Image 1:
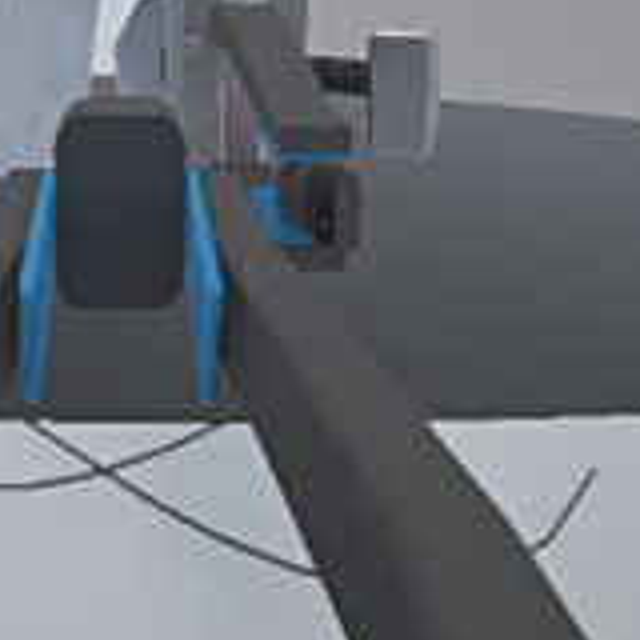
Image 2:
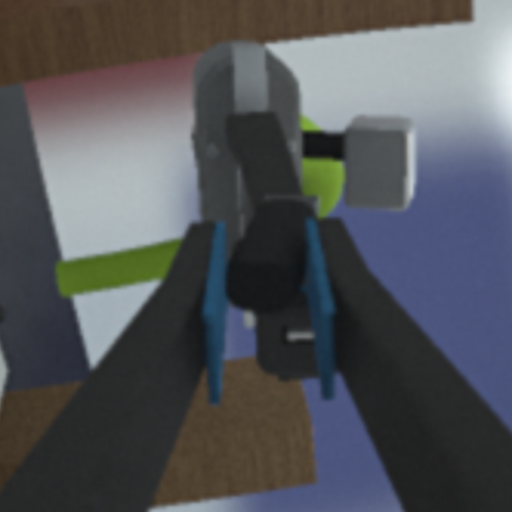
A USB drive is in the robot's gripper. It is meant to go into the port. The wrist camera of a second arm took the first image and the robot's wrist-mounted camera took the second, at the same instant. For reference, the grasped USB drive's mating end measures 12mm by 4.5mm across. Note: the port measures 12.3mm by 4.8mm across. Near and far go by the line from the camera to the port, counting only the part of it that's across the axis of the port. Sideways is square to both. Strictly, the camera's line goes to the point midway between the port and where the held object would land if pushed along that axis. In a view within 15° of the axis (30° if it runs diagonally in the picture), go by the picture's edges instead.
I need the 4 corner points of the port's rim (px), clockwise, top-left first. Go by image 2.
(281, 326), (332, 324), (332, 342), (282, 343)
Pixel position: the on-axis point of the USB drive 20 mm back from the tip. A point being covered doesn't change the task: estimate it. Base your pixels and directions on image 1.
(323, 202)
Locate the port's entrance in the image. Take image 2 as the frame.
(307, 334)
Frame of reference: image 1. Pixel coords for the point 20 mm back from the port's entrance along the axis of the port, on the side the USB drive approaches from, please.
(136, 167)
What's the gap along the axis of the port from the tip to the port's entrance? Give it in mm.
1 mm
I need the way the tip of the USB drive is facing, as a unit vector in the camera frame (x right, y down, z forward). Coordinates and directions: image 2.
[0.16, -0.38, 0.91]
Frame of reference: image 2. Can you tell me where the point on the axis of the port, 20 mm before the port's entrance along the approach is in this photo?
(312, 374)
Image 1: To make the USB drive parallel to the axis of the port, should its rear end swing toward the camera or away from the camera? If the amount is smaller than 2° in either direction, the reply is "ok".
Toward
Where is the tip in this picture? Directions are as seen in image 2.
(292, 204)
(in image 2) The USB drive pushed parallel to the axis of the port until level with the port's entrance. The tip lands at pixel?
(292, 203)
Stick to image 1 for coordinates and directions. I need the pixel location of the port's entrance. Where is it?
(138, 195)
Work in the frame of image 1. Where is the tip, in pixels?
(346, 213)
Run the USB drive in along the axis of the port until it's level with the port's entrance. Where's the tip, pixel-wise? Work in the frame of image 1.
(348, 214)
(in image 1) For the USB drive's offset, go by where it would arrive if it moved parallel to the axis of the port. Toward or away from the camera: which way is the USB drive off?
Away from the camera
